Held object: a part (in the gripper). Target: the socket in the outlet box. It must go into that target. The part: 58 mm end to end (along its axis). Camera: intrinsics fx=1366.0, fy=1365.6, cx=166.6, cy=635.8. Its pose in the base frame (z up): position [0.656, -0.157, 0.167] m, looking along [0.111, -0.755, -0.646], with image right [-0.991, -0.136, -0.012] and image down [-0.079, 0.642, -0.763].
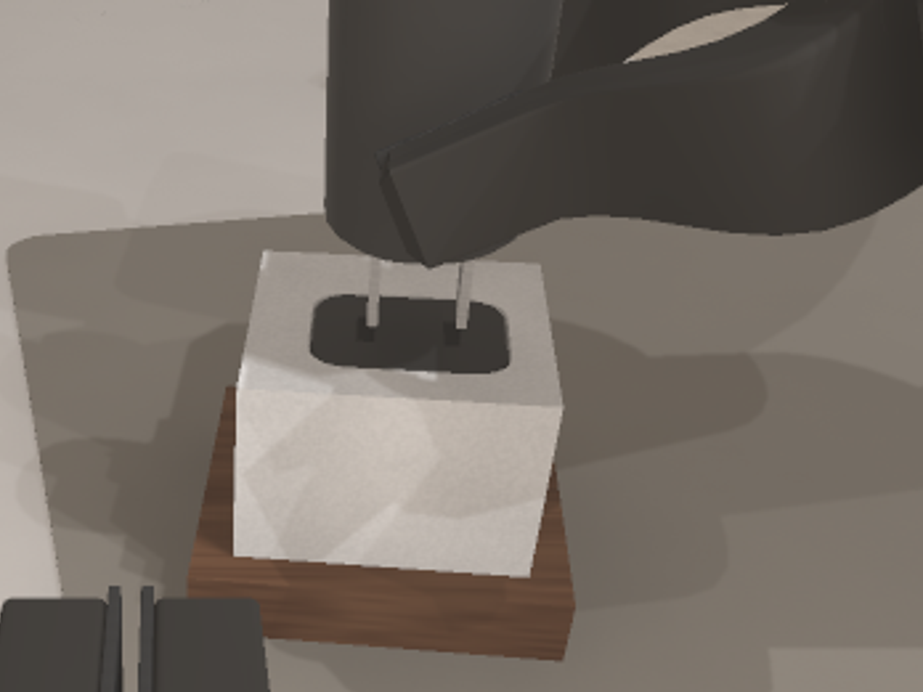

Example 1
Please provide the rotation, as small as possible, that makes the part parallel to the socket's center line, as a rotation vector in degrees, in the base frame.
[11, -2, 0]
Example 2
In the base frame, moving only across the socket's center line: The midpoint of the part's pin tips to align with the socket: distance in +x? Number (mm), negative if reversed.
0.8
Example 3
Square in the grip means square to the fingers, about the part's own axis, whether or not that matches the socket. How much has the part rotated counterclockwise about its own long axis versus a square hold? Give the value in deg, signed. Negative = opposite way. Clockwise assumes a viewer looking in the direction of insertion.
0
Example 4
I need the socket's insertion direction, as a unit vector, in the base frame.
[0.00, 0.00, -1.00]
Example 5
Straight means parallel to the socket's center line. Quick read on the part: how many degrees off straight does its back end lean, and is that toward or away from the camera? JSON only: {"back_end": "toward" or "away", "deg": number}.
{"back_end": "toward", "deg": 11}
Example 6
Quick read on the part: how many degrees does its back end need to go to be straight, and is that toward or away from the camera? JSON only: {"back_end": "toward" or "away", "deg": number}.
{"back_end": "away", "deg": 11}
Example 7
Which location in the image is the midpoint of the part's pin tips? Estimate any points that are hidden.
(416, 316)
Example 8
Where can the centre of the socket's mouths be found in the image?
(409, 331)
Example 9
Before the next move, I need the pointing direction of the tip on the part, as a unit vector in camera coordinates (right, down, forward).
[0.07, 0.63, 0.77]
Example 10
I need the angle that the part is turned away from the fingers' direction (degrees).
66
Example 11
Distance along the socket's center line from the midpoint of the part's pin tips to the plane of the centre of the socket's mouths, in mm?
2.5 mm
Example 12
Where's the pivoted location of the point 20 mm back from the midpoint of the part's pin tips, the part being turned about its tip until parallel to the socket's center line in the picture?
(431, 182)
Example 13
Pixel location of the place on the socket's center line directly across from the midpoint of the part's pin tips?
(411, 315)
